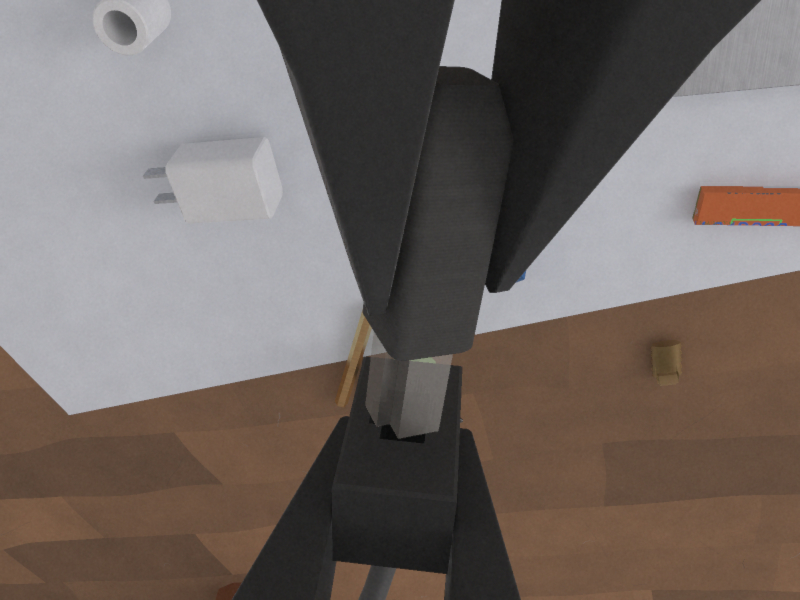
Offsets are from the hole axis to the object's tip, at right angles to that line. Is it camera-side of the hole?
Yes.
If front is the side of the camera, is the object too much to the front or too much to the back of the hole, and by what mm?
Too much to the front, 5.7 mm.
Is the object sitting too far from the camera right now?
No
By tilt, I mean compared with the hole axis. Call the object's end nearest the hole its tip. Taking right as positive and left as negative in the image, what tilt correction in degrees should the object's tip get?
4°
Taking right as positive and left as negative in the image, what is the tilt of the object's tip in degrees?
-4°
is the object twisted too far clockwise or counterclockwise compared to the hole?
counterclockwise
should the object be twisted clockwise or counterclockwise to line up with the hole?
clockwise
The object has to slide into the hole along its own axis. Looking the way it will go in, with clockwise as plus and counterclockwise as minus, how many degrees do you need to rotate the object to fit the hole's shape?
+28°
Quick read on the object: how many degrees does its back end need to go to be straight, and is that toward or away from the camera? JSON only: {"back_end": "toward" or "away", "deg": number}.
{"back_end": "toward", "deg": 2}
